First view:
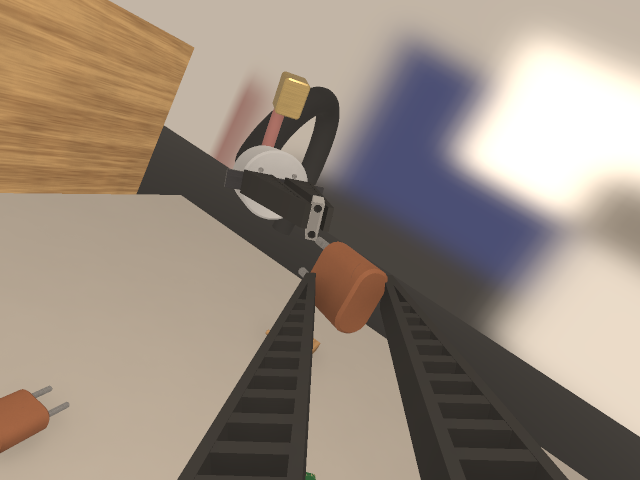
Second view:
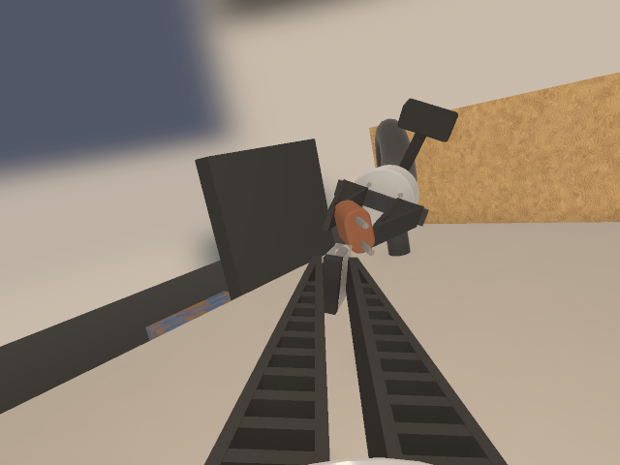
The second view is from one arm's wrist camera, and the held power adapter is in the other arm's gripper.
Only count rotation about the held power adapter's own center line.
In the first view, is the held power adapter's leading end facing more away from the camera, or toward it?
away
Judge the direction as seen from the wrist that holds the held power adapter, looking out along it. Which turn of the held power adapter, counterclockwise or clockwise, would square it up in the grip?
counterclockwise
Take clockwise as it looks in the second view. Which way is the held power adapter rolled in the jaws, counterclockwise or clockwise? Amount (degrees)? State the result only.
32° counterclockwise
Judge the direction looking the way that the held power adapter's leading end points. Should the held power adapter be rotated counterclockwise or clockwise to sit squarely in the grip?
counterclockwise
